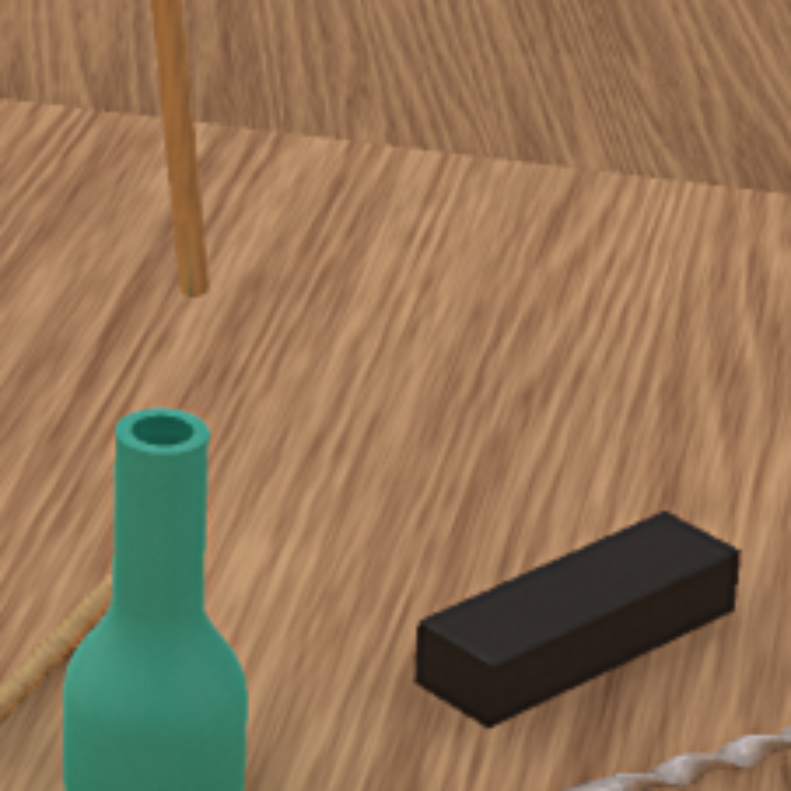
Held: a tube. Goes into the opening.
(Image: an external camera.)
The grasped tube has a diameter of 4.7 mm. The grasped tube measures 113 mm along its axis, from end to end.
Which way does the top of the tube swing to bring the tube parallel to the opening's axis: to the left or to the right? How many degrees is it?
right, 5°

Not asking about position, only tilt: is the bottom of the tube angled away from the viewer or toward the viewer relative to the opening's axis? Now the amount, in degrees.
away, 21°

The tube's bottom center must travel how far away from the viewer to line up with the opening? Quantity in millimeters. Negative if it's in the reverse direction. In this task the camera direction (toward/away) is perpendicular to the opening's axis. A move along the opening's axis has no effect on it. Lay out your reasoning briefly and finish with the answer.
Bottom at [194, 286], opening at [162, 430]
Gap along the axis ≈ 23.9 mm
Pushed straight in, it lands at [190, 420]
Its miss has a component of 11.3 px away from the viewer
Scale that way ≈ 3.07 px/mm
Offset = 11.3 / 3.07 = 3.7 mm
Final answer: -3.7

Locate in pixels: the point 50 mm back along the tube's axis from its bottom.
[171, 54]

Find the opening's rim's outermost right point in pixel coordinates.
[193, 431]

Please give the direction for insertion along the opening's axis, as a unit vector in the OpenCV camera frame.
[0.03, 0.91, 0.41]

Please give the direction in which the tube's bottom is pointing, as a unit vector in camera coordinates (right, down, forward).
[0.15, 0.70, 0.70]

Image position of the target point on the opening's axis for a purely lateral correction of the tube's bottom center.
[165, 295]
